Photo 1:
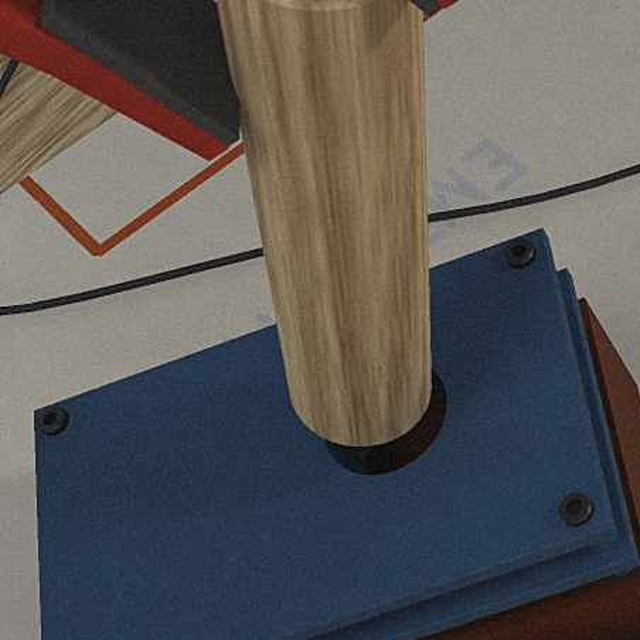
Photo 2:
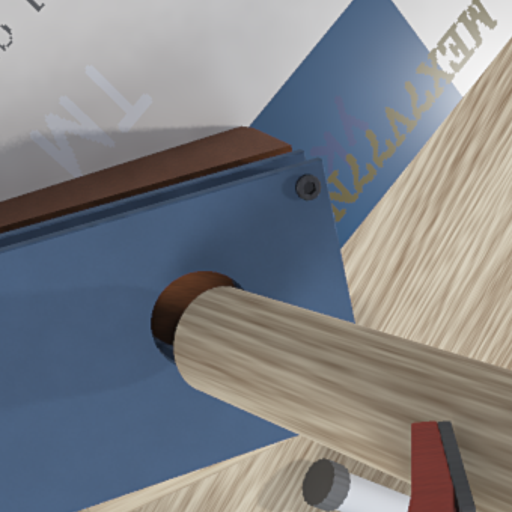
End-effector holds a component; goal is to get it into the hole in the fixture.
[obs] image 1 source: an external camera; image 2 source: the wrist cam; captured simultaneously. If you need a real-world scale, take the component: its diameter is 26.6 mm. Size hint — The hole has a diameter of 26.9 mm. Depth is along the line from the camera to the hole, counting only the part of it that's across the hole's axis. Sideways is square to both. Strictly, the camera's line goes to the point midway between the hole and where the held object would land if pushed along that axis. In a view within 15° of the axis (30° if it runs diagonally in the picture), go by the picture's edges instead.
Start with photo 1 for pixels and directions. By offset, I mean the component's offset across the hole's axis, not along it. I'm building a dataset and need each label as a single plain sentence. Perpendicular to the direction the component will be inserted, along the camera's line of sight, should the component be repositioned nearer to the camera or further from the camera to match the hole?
It should be repositioned further from the camera.
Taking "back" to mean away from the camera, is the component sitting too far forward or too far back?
too far forward
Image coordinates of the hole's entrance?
[384, 414]
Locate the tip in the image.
[361, 391]
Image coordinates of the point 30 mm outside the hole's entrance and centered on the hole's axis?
[312, 338]
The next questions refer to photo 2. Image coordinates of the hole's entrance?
[202, 321]
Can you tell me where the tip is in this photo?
[214, 338]
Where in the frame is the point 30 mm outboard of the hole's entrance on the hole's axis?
[230, 360]
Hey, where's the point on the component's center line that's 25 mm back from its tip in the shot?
[278, 361]
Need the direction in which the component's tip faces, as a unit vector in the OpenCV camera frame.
[-0.65, -0.25, 0.71]
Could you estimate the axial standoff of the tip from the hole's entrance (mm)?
11.1
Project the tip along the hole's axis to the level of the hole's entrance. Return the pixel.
[205, 324]
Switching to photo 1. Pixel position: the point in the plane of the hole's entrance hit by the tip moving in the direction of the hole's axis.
[386, 418]
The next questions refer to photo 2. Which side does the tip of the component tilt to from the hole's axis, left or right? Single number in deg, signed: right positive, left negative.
-23
